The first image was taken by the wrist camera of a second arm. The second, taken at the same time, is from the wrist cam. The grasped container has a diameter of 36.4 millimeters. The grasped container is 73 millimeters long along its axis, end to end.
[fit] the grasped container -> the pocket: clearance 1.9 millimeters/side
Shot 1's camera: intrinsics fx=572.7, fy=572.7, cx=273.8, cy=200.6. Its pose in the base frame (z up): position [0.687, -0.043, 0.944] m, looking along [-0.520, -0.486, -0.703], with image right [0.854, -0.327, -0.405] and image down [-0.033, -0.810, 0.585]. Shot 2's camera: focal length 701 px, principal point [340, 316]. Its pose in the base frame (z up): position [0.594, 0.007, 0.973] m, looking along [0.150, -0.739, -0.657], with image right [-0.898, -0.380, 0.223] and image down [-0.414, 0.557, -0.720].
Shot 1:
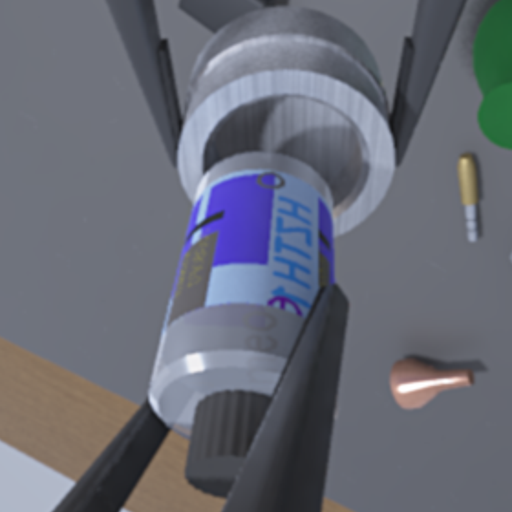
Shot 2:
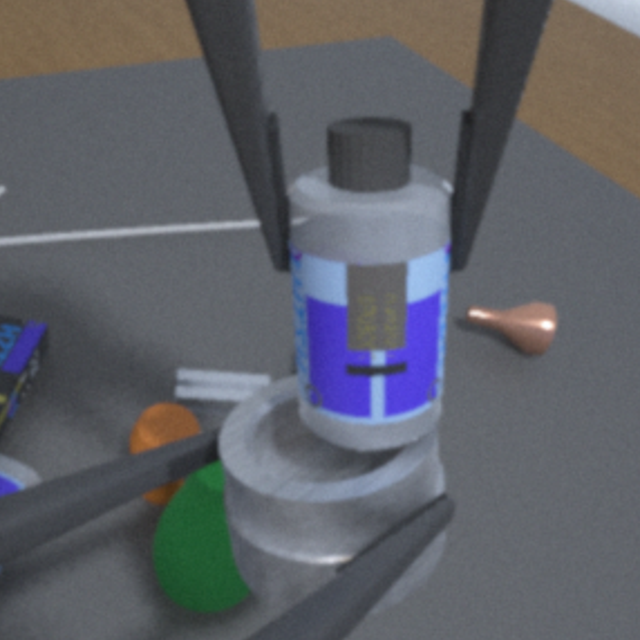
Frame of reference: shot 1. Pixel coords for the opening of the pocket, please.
[285, 168]

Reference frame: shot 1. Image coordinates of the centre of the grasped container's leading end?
[264, 201]

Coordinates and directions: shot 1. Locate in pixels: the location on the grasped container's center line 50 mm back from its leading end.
[248, 363]

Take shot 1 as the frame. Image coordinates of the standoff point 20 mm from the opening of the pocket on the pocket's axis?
[285, 219]

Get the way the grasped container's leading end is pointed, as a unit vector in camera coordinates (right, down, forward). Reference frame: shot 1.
[0.06, -0.66, 0.75]

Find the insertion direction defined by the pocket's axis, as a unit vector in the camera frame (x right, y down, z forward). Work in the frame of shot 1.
[0.01, -0.63, 0.78]

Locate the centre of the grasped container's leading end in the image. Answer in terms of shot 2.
[369, 411]

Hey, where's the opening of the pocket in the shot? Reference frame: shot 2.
[327, 426]

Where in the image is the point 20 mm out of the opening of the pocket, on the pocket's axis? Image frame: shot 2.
[320, 359]

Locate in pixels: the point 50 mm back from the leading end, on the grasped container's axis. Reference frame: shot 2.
[369, 229]

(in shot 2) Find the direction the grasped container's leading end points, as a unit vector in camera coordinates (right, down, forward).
[0.02, 0.89, 0.46]

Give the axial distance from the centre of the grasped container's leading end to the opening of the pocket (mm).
1 mm

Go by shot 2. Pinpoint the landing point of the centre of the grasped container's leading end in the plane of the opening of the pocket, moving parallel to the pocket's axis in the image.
[370, 414]

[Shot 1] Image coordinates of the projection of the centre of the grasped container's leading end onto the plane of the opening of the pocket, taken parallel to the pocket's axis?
[265, 199]

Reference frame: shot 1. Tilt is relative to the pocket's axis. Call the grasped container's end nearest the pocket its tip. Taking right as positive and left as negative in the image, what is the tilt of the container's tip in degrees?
2°

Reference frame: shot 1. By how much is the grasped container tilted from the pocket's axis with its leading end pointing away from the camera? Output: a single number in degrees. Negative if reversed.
-2

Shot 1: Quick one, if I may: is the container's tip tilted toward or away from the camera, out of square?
Toward

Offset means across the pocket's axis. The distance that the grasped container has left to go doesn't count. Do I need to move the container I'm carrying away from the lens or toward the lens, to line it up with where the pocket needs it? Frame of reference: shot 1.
I need to move it toward the lens.

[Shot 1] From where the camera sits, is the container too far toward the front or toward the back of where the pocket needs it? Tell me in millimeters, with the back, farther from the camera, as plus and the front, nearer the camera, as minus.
+10 mm
